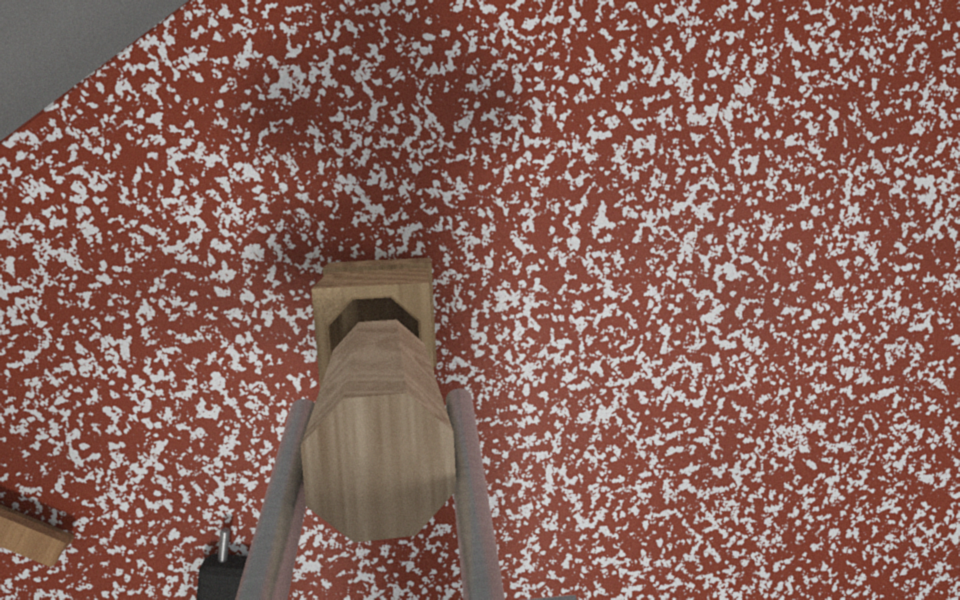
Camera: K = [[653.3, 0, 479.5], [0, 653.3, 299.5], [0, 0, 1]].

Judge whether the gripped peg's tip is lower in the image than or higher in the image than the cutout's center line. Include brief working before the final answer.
Tip at (380, 364), cutout at (374, 342)
Gap along the axis ≈ 15.8 mm
Pushed straight in, it lands at (382, 353)
Its miss has a component of 11.1 px toward the bottom of the picture
Scale that way ≈ 2.61 px/mm
Offset = 11.1 / 2.61 = 4.3 mm
Answer: Lower
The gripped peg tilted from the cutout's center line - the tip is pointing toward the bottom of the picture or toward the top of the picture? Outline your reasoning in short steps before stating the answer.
Tip at (380, 364)
50 mm back along its center line: (380, 406)
If it were straight, that would be at (370, 414)
The difference has a component of 7.4 px toward the top of the picture
At about 3.49 px/mm, that's 7.4 / 3.49 = 2.1 mm
Its rear end leans asin(2.1 / 50) = 2° that way, so its tip points toward the bottom of the picture
Answer: Down
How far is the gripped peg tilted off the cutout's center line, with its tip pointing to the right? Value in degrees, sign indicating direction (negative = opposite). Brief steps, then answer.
Tip at (380, 364)
50 mm back along its center line: (380, 406)
If it were straight, that would be at (370, 414)
The difference has a component of 10.1 px to the right
At about 3.69 px/mm, that's 10.1 / 3.69 = 2.7 mm
Its rear end leans asin(2.7 / 50) = 3° that way, so its tip points to the left
Answer: -3
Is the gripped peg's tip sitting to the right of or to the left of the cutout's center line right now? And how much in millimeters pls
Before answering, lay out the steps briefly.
Tip at (380, 364), cutout at (374, 342)
Gap along the axis ≈ 15.8 mm
Pushed straight in, it lands at (382, 353)
Its miss has a component of 7.8 px to the right
Scale that way ≈ 2.72 px/mm
Offset = 7.8 / 2.72 = 2.9 mm
Answer: Right, 2.9 mm
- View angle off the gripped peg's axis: 13°
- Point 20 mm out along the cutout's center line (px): (370, 356)
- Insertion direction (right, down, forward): [-0.09, -0.18, 0.98]
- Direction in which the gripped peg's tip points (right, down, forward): [-0.15, -0.13, 0.98]
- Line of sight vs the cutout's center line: 14°
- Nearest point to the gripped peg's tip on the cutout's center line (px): (371, 353)
